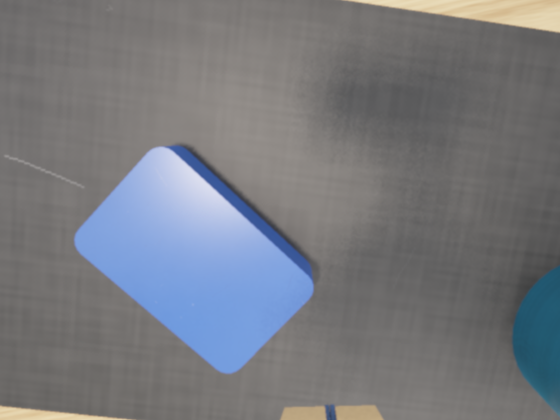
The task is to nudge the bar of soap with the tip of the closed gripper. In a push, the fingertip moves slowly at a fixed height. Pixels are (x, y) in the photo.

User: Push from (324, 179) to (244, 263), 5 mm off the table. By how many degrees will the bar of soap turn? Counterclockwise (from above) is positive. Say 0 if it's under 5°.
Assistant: -33
